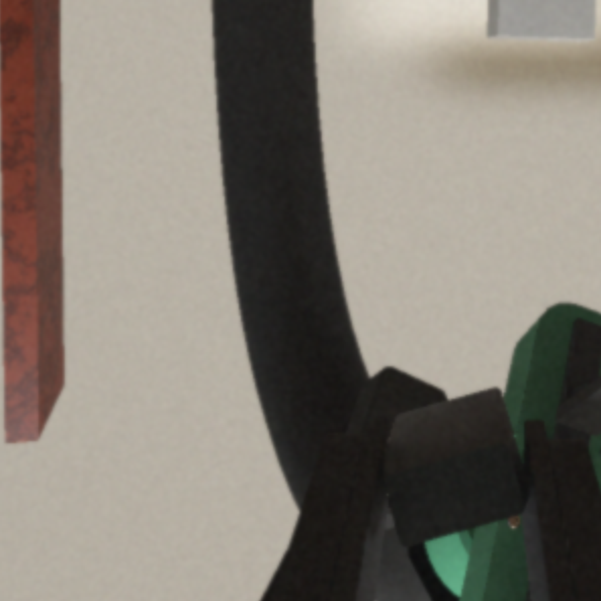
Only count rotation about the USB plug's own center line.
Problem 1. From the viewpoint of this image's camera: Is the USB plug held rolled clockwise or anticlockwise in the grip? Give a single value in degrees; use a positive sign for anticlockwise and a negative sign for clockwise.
16.6
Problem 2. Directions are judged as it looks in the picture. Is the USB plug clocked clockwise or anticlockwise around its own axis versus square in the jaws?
anticlockwise
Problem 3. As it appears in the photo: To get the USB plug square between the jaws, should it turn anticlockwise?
no
